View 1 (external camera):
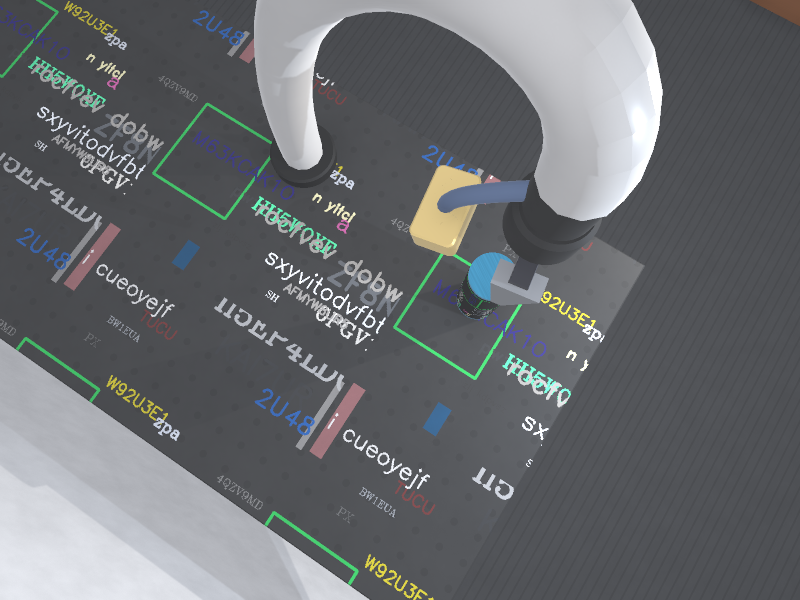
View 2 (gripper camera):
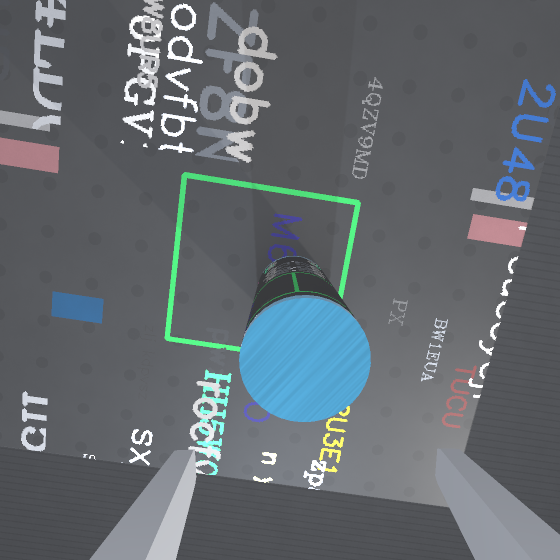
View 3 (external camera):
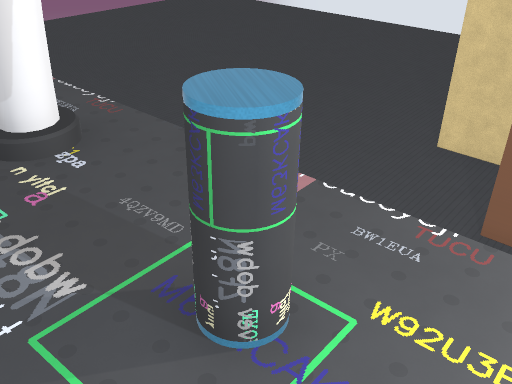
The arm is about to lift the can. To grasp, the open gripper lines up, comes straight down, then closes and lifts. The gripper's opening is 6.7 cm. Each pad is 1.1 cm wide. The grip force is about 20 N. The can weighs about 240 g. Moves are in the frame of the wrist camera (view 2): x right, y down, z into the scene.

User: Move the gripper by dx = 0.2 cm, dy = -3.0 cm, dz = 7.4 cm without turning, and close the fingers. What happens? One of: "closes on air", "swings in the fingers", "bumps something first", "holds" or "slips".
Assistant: holds
